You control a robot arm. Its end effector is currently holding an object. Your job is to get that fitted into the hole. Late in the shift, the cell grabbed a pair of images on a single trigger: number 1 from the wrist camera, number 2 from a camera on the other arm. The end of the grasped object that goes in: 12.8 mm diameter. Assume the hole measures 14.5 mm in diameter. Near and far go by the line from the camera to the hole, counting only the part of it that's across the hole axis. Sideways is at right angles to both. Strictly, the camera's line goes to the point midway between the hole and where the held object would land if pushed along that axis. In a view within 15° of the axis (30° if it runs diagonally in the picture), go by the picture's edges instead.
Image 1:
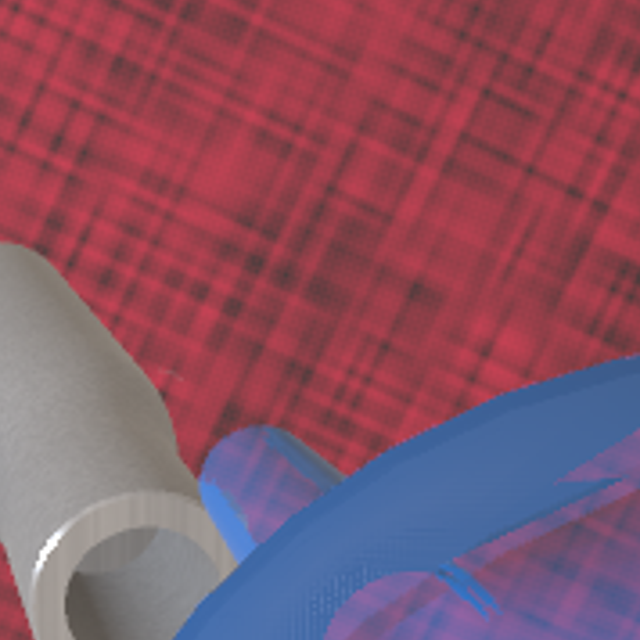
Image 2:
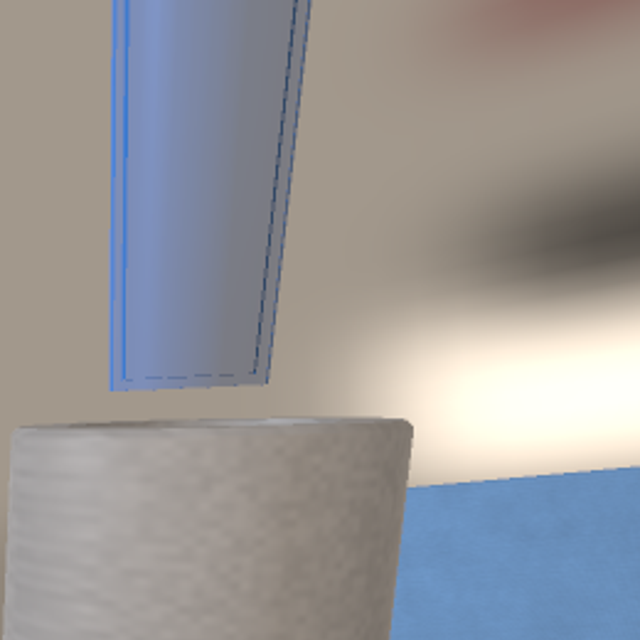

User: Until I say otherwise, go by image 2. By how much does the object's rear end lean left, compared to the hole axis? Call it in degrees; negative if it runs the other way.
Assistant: 0.7
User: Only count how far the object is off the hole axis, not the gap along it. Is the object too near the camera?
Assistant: No
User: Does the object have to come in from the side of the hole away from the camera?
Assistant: Yes
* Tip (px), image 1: [257, 481]
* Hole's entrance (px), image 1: [143, 601]
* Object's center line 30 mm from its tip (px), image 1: [371, 611]
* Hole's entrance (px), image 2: [196, 423]
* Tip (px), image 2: [186, 388]
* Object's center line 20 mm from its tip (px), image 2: [203, 91]
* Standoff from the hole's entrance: 0.2 cm
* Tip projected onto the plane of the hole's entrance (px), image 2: [184, 417]
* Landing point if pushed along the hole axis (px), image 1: [251, 474]
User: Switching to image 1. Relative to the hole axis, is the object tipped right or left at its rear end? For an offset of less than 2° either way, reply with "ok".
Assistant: ok
